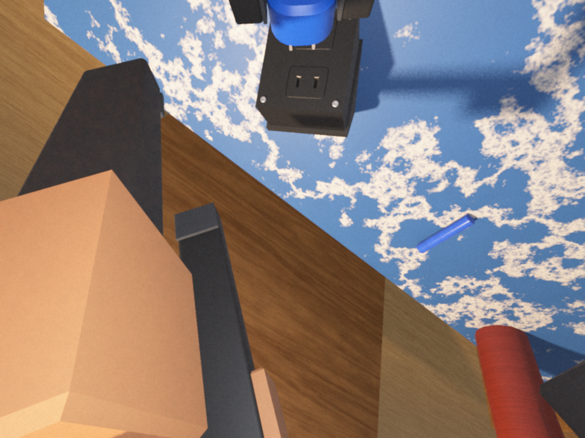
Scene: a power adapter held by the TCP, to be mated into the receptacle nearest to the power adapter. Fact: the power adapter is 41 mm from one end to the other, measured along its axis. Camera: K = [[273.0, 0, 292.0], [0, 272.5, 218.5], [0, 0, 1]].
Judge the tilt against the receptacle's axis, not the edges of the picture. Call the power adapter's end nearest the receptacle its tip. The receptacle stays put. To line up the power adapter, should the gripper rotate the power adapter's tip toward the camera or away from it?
Rotate the tip 5° toward the camera.

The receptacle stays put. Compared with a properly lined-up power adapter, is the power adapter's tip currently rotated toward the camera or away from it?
The tip is rotated 5° away from the camera.

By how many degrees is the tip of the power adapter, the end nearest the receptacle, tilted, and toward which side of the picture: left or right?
10° to the left

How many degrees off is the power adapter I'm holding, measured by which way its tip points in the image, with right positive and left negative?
-10°

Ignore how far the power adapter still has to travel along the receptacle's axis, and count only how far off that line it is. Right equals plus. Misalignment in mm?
3.8 mm

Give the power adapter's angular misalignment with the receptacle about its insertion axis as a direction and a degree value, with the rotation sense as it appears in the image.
anticlockwise 11 deg
